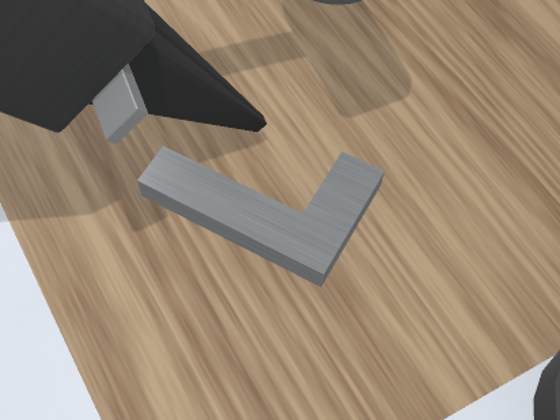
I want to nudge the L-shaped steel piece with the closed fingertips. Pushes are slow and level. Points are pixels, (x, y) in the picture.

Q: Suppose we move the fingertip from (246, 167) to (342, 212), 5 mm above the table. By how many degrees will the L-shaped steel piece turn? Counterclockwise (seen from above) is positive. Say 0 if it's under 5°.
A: -11

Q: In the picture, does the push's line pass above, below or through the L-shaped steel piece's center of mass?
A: Above it

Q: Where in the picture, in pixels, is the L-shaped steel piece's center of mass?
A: (269, 210)

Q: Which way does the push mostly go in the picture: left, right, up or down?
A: right
